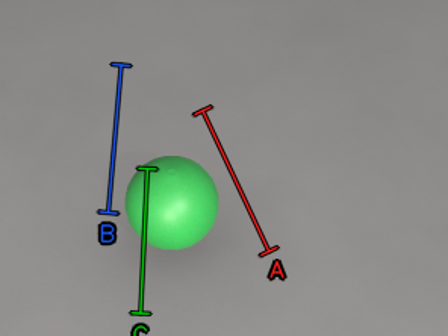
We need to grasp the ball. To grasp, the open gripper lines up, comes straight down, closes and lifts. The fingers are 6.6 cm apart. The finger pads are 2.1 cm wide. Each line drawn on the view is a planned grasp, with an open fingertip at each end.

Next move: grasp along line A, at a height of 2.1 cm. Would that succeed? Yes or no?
No
